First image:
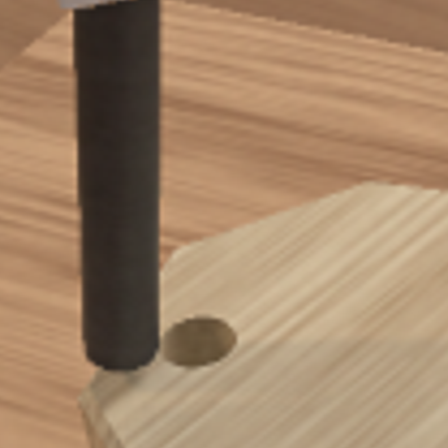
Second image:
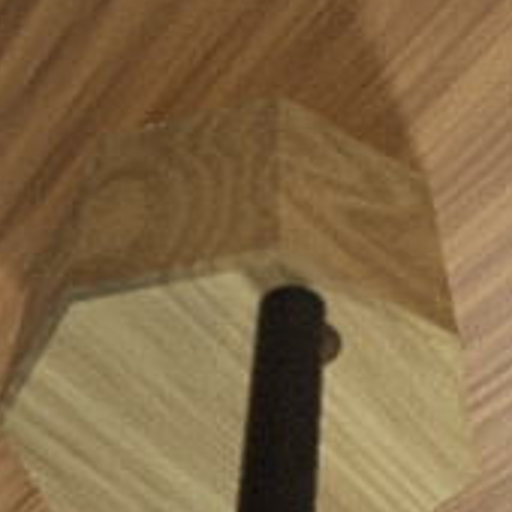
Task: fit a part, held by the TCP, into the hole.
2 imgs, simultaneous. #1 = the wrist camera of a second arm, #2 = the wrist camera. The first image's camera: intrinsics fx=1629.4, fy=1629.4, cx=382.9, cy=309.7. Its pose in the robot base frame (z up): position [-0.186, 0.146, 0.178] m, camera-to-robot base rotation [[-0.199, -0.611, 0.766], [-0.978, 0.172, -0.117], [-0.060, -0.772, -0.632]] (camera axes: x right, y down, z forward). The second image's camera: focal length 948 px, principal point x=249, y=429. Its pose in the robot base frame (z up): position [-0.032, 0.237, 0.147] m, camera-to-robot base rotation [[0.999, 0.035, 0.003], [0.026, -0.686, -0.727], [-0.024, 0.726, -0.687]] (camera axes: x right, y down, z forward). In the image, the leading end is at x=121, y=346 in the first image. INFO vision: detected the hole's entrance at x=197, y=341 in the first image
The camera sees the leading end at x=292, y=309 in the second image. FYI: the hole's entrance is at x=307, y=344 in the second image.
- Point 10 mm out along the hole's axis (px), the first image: x=187, y=280
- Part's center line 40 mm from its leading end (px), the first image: x=118, y=75
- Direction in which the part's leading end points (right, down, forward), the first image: [-0.10, 0.75, 0.65]
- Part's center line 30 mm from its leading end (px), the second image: x=276, y=500
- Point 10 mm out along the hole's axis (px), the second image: x=308, y=393
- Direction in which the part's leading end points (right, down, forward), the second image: [0.09, -0.82, 0.57]
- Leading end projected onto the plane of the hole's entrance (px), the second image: x=292, y=292
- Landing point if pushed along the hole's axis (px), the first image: x=125, y=368
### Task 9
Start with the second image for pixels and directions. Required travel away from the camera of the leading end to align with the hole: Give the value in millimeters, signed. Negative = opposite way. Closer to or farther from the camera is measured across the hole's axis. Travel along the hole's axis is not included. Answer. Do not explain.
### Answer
10
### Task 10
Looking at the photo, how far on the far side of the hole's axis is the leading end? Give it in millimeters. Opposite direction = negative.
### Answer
-10
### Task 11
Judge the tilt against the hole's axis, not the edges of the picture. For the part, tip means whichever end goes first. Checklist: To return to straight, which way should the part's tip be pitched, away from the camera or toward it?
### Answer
The tip should be pitched 8° away from the camera.
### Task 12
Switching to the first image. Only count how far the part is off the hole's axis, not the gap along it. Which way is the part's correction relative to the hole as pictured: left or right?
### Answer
Right
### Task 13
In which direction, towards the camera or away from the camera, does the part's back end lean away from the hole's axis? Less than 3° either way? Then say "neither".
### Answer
Towards
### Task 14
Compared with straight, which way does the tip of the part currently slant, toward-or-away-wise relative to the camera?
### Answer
Away from the camera
